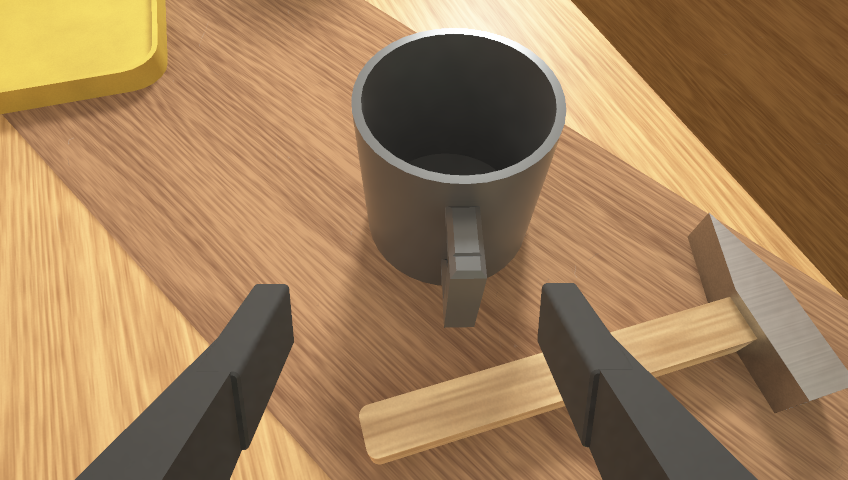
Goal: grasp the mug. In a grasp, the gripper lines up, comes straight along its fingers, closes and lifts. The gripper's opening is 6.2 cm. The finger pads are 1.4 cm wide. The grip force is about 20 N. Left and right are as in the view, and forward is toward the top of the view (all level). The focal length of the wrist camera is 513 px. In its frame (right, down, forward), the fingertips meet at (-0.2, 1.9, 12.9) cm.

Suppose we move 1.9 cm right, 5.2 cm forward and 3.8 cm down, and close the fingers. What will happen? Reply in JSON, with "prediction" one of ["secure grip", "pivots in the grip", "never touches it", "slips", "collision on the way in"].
{"prediction": "secure grip"}

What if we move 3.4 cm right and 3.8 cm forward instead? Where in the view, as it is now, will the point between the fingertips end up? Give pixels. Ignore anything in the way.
(534, 191)
